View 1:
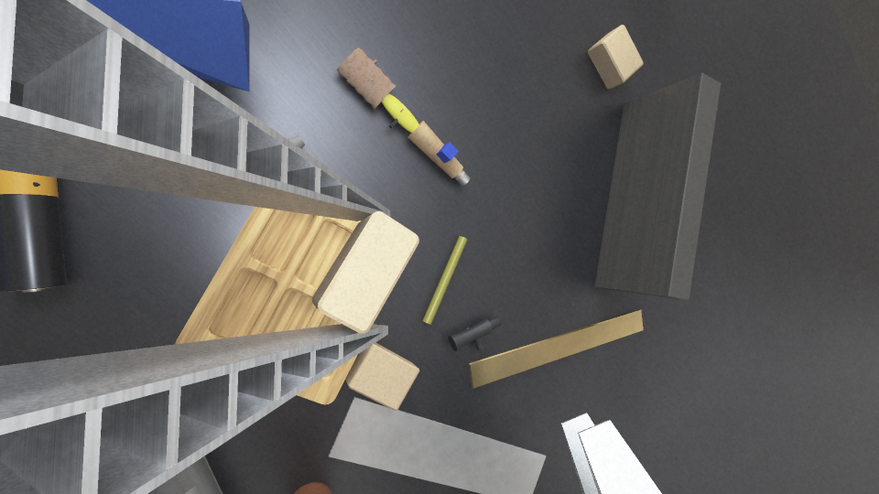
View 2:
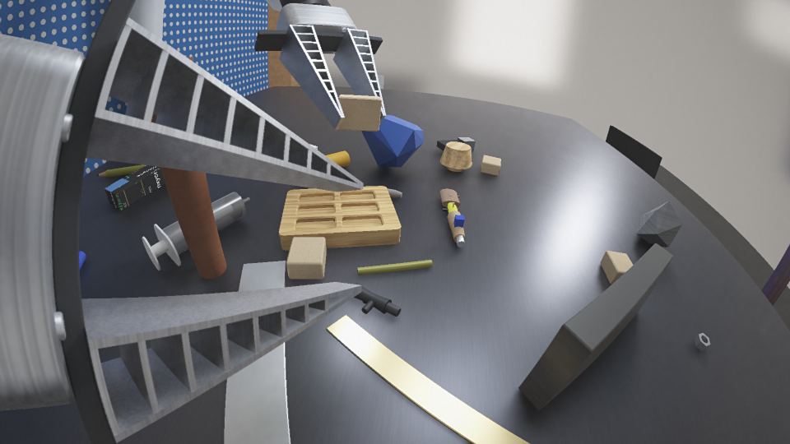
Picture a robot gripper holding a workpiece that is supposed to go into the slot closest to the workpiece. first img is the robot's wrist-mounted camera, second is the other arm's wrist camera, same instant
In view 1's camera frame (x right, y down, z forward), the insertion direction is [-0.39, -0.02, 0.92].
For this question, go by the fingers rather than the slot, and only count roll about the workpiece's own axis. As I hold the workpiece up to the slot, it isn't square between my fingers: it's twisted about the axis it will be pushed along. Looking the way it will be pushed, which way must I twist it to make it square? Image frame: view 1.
Counterclockwise

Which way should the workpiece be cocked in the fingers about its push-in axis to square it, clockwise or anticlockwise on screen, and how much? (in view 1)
anticlockwise, 30°

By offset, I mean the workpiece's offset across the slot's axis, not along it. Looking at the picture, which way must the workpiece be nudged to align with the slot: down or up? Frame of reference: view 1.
Up

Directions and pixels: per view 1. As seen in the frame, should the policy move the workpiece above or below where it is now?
Above

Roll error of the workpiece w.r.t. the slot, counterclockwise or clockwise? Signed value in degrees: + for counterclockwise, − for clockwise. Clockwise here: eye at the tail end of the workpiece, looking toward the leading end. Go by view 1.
-4

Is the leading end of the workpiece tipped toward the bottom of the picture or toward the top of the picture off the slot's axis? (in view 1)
down

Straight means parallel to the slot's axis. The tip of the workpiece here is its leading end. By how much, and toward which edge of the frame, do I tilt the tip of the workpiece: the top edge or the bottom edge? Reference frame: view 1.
4° toward the top edge
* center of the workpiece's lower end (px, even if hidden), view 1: (356, 271)
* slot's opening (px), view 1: (326, 255)
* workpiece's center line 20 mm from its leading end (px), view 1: (368, 271)
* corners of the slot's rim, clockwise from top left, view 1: (327, 219), (356, 234), (325, 291), (294, 277)
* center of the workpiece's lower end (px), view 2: (357, 128)
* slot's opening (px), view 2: (359, 206)
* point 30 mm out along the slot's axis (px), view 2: (359, 173)
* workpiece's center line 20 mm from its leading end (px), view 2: (359, 101)
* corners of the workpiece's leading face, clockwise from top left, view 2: (338, 125), (376, 127), (377, 131), (338, 129)
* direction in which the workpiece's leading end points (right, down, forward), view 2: [-0.11, 0.87, 0.49]
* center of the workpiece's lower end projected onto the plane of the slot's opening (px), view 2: (356, 208)
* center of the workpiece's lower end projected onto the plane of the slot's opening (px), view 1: (328, 262)
